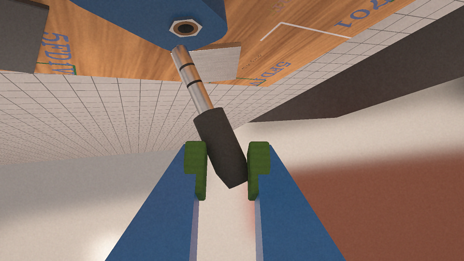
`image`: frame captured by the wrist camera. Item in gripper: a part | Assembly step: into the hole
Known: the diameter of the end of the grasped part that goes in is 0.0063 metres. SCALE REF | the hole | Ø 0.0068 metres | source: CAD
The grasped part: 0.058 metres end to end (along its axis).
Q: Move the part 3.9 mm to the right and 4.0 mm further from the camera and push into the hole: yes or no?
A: No. Tilt the part's tail end 17 deg to the left and 3 deg further from the camera, pivoting on its tip. Then make that move, and guide it straight in.
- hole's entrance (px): [185, 28]
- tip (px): [178, 47]
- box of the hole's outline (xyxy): [177, 24, 193, 33]
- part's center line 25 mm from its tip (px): [202, 103]
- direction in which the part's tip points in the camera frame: [-0.41, -0.90, 0.15]
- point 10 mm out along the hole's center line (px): [188, 50]
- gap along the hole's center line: 10.6 mm
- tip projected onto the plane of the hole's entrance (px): [175, 23]
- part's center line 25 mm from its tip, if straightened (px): [184, 108]
